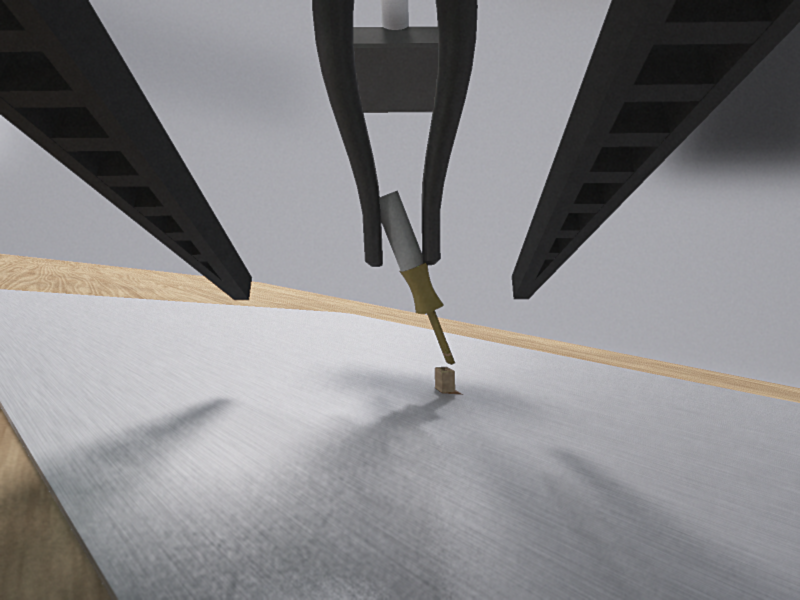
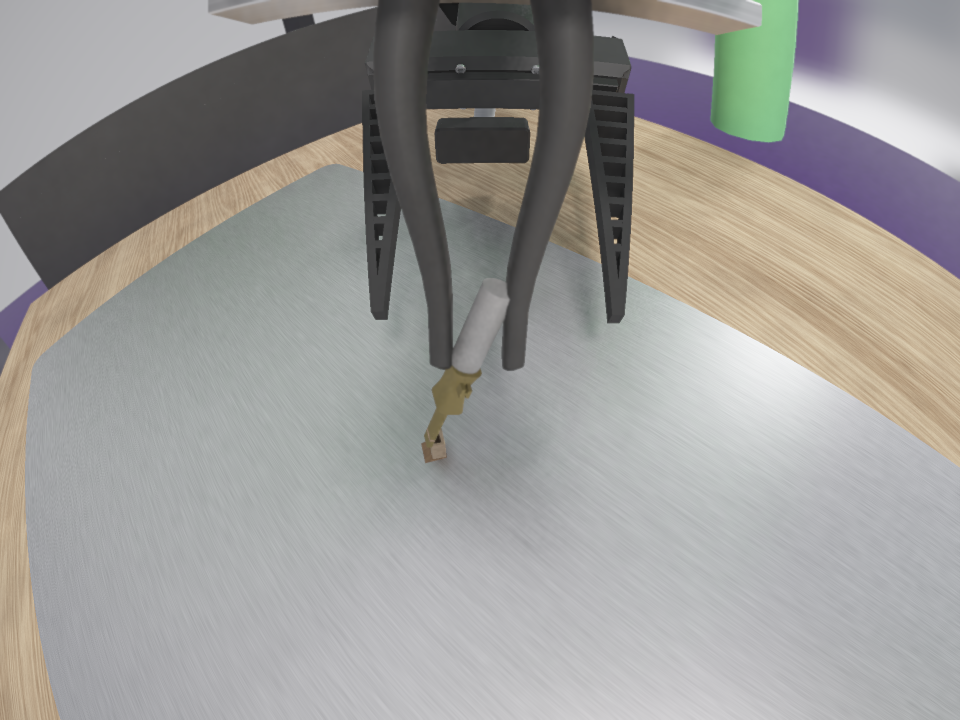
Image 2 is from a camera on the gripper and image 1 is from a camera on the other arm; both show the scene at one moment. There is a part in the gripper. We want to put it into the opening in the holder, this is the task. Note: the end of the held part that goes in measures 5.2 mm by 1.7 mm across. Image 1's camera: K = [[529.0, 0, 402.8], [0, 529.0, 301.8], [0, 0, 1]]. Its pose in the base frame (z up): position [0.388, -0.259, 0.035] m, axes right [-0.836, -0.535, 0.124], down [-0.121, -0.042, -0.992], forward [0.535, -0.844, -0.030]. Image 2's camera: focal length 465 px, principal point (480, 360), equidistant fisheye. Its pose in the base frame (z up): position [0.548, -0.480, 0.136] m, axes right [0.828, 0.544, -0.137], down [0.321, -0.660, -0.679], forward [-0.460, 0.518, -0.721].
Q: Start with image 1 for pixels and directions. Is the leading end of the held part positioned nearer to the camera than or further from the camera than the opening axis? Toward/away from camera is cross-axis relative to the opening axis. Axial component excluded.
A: Further
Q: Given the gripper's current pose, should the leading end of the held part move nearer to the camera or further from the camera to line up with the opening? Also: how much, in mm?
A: Nearer, 3.5 mm
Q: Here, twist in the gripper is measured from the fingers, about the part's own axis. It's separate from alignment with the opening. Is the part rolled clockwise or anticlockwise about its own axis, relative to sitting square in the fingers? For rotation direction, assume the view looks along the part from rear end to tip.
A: Anticlockwise
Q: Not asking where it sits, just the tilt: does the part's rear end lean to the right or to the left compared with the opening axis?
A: Left
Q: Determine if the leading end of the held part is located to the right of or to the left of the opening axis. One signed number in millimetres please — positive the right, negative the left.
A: 2.3
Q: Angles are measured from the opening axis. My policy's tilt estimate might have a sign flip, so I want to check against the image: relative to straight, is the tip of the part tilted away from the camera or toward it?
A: The tip is tilted away from the camera.
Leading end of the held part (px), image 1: (450, 363)
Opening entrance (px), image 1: (444, 368)
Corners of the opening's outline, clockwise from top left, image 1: (438, 367), (445, 366), (450, 369), (443, 370)
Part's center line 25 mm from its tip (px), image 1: (425, 298)
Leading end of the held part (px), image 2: (427, 441)
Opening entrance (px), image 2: (436, 436)
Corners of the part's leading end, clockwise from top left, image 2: (423, 435), (428, 435), (431, 447), (426, 447)
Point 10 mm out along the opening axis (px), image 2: (434, 418)
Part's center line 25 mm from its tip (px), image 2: (451, 391)
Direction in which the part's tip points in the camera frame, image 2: [-0.36, 0.72, 0.59]
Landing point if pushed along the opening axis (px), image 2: (427, 443)
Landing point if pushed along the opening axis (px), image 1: (450, 366)
